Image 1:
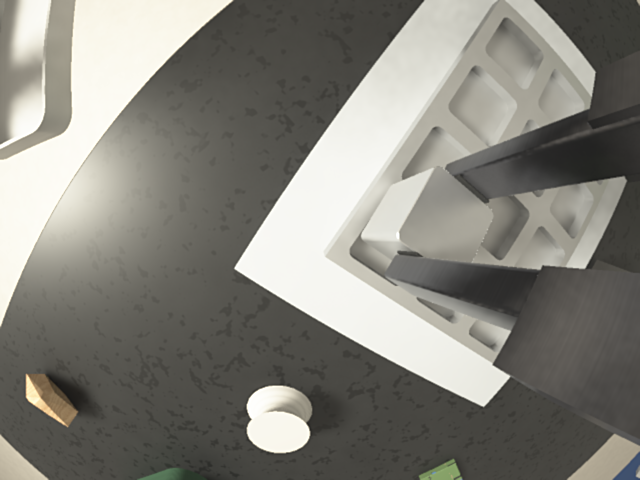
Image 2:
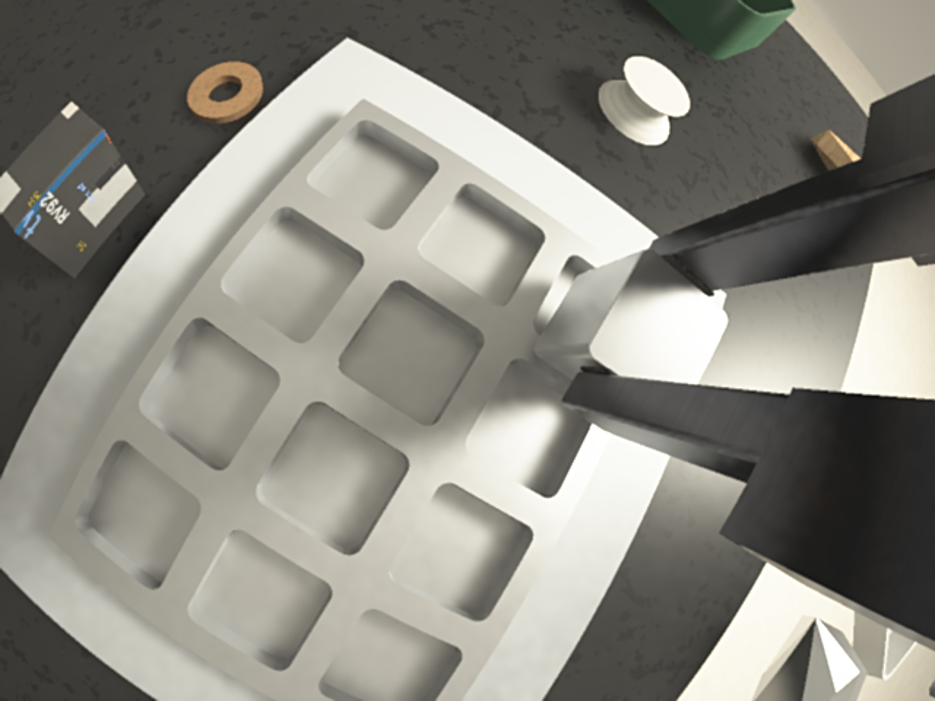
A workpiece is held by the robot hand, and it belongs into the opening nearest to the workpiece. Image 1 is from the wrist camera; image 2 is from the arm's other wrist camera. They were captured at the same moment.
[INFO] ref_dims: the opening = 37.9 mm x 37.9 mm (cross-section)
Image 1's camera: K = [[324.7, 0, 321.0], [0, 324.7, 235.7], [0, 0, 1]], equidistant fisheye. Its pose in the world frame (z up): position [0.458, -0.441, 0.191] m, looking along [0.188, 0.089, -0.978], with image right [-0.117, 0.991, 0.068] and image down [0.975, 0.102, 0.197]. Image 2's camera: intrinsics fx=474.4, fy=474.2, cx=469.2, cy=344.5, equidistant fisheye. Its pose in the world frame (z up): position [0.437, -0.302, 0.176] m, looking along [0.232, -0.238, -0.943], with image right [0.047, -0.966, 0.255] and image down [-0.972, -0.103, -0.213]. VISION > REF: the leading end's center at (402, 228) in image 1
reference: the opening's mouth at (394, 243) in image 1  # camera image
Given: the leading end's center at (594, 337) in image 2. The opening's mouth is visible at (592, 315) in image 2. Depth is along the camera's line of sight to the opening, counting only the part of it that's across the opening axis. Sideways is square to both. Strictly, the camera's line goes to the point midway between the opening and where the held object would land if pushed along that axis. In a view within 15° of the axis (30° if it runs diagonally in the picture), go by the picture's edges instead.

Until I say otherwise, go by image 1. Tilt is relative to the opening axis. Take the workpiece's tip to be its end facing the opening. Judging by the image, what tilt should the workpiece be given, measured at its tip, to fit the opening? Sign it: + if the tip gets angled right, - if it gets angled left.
6°
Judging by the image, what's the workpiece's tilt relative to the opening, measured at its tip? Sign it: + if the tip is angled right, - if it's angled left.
-6°
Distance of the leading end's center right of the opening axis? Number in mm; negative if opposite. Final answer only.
3.0
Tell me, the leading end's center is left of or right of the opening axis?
Right
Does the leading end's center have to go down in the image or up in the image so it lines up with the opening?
Down
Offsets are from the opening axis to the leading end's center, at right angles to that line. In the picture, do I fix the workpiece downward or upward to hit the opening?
Fix it downward in the picture.
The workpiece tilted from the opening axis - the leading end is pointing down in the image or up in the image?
Down
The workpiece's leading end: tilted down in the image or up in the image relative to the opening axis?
Down
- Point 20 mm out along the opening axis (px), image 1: (405, 252)
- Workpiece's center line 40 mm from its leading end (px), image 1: (441, 225)
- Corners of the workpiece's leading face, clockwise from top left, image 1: (393, 181), (441, 219), (411, 273), (358, 237)
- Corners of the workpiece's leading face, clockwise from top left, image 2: (580, 270), (650, 324), (606, 403), (530, 351)
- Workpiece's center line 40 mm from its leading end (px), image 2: (651, 334)
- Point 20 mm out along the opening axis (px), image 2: (620, 300)
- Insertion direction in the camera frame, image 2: [-0.26, 0.21, 0.94]
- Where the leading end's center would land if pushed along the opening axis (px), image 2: (588, 340)
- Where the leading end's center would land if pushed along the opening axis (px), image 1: (400, 226)
